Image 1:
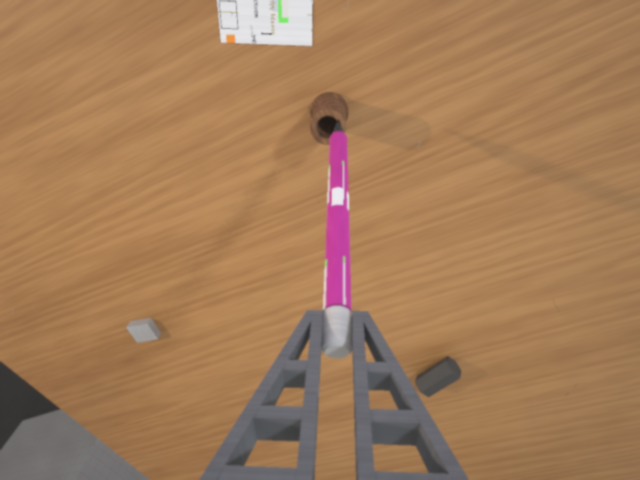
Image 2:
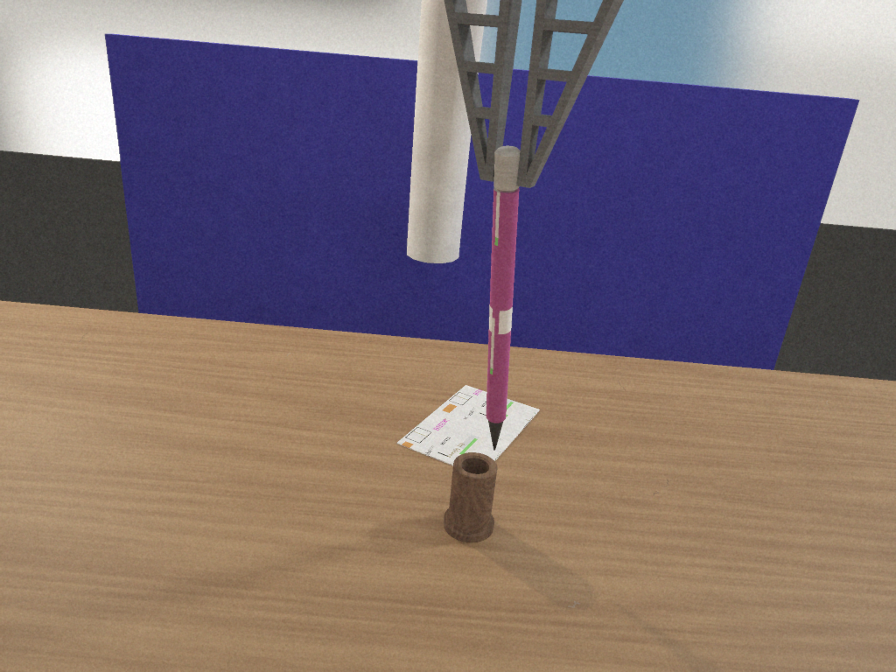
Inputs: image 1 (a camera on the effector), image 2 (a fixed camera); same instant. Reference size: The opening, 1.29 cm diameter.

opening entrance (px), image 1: (327, 127)
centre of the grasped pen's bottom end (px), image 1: (338, 120)
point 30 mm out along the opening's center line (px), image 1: (326, 145)
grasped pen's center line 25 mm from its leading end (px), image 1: (338, 143)
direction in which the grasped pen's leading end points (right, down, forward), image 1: [0.04, -0.69, 0.72]
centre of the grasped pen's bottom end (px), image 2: (494, 449)
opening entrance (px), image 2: (475, 464)
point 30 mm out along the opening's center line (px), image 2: (482, 408)
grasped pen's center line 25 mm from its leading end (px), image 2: (496, 408)
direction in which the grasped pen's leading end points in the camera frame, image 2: [0.01, 0.82, 0.57]
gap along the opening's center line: 0.7 cm
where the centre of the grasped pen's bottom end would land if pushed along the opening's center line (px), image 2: (492, 462)
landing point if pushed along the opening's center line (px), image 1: (338, 116)

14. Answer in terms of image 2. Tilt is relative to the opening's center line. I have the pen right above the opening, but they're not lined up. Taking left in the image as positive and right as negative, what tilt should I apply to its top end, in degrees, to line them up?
-4°

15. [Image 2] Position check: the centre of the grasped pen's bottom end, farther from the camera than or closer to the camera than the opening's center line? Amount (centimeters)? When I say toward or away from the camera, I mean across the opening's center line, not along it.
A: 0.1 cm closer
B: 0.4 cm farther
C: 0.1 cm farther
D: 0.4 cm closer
B

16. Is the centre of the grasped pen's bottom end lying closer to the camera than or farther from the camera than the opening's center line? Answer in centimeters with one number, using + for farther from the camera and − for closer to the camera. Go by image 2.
+0.4

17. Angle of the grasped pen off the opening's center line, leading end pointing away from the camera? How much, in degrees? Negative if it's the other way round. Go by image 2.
+11

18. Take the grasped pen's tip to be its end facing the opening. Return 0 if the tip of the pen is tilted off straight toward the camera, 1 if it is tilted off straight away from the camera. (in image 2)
1

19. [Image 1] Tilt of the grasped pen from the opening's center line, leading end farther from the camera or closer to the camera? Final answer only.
closer

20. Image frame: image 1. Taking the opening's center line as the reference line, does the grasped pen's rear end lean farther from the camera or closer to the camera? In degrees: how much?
11° farther
